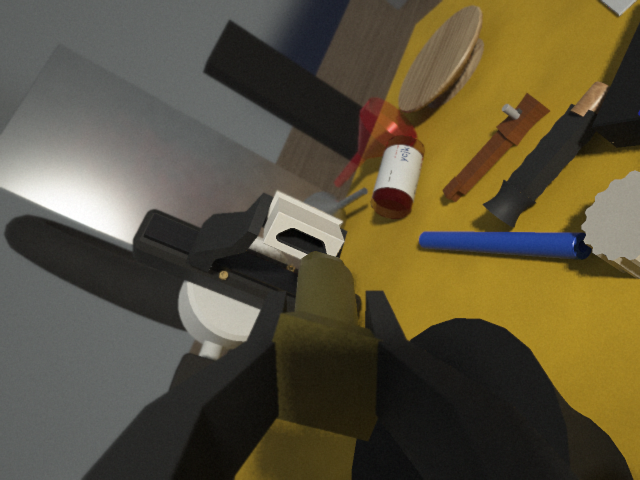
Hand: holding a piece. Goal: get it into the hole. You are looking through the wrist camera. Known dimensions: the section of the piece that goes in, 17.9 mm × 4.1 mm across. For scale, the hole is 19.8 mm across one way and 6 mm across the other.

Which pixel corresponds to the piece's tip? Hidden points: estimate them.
(325, 258)
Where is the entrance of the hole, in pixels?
(304, 242)
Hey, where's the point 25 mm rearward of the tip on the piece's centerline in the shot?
(325, 286)
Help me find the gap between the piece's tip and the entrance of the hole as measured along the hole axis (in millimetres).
4.6
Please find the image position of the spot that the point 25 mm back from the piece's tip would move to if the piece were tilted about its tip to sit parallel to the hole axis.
(332, 289)
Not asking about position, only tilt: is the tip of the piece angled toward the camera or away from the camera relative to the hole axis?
Away
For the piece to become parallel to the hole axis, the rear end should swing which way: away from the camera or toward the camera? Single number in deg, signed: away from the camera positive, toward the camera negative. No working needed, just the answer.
3.7
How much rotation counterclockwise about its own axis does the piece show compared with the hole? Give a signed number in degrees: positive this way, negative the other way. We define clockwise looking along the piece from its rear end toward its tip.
10.4
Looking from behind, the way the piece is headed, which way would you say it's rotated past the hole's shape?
Counterclockwise.
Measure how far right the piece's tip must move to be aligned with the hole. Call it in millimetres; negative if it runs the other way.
-7.1
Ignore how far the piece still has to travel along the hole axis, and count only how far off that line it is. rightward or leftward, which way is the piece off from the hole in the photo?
rightward
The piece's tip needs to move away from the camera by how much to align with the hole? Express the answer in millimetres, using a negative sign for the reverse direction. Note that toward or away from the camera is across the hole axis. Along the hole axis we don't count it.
-5.9
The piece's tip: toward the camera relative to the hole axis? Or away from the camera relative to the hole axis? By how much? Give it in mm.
5.9 mm away
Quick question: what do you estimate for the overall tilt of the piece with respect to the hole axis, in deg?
5.9
